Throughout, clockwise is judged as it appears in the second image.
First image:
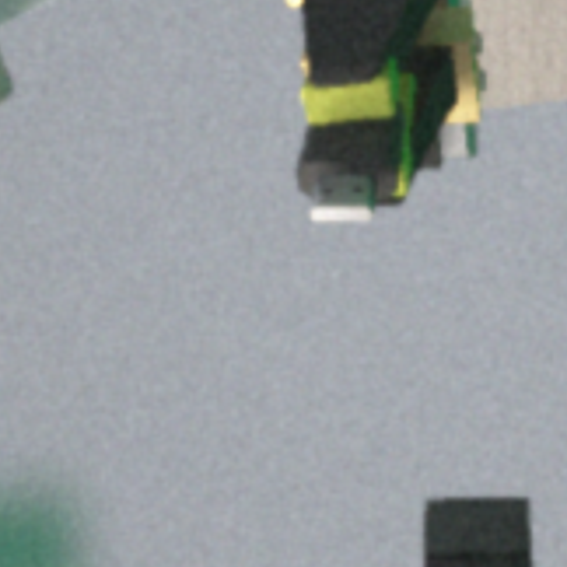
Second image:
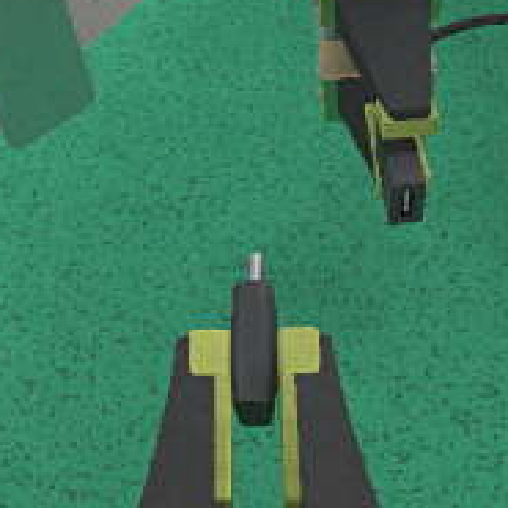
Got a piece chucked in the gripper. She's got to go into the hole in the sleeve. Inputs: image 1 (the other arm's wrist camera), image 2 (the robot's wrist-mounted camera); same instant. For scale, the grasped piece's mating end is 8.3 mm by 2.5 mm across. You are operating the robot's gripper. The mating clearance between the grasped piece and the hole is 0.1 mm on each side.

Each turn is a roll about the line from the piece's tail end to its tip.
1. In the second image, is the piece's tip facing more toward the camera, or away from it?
Away

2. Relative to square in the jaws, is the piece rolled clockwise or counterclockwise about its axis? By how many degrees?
Counterclockwise, 6 degrees

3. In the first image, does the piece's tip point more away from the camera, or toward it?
Toward
